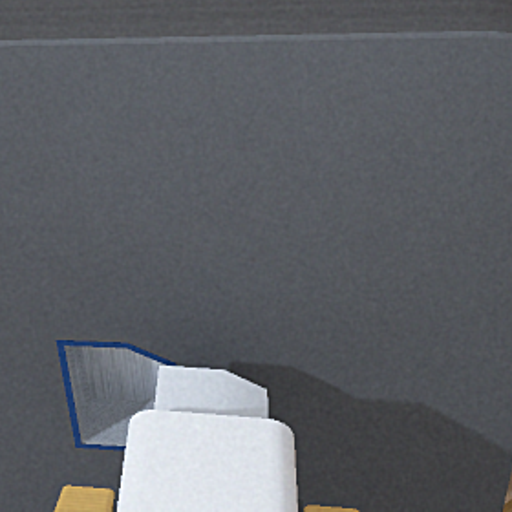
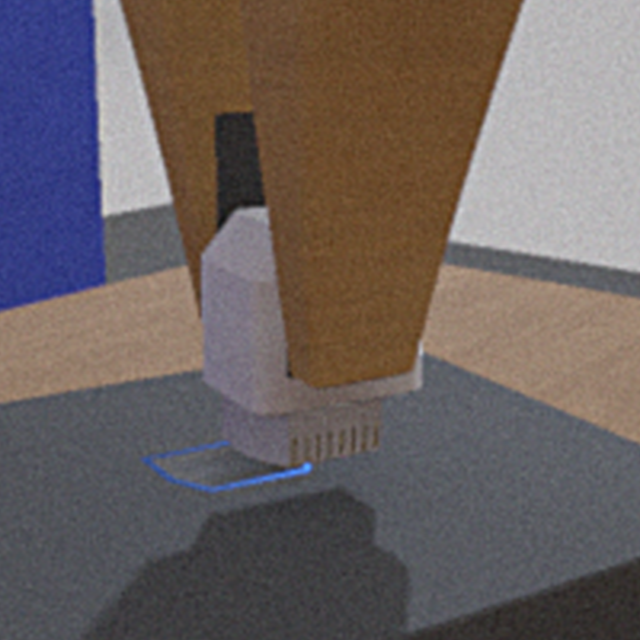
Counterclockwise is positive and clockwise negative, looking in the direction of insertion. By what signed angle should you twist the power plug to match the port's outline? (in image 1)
+2.4°

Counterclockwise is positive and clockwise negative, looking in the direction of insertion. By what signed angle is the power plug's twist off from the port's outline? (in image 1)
-2.4°

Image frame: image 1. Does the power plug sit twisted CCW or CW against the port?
It sits twisted 2.4° CW.

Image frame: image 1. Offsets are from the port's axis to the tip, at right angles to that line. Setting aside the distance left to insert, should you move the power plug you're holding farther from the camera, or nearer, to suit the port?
Farther

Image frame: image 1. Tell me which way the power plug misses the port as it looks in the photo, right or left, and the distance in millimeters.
Right, 12.4 millimeters

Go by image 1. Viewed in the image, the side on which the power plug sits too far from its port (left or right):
Right

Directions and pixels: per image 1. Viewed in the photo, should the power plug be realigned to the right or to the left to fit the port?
Left
